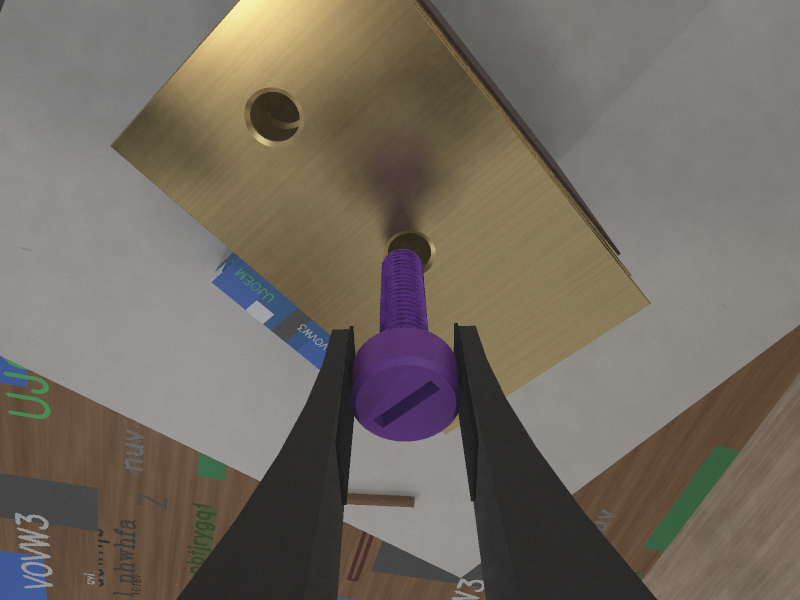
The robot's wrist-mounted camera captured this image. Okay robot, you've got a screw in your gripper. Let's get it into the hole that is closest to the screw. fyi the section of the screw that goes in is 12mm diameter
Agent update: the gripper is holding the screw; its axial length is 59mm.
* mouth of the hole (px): (409, 254)
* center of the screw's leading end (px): (402, 266)
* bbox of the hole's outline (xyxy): [387, 234, 431, 273]
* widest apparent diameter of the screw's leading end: 40 px
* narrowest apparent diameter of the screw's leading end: 35 px
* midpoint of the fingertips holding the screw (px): (404, 352)
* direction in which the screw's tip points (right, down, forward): [-0.01, -0.52, 0.85]

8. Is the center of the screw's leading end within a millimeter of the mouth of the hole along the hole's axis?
no
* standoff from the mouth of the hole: 10.6 mm
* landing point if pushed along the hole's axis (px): (401, 249)

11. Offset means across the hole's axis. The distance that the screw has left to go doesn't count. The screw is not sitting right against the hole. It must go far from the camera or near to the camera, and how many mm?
Far from the camera, by 1.7 mm.

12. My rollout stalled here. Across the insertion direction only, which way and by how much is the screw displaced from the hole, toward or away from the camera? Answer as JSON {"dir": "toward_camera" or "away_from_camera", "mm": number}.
{"dir": "toward_camera", "mm": 1.7}

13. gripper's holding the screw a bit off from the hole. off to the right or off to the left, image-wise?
to the left

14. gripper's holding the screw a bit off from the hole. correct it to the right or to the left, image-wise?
to the right
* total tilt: 0 degrees
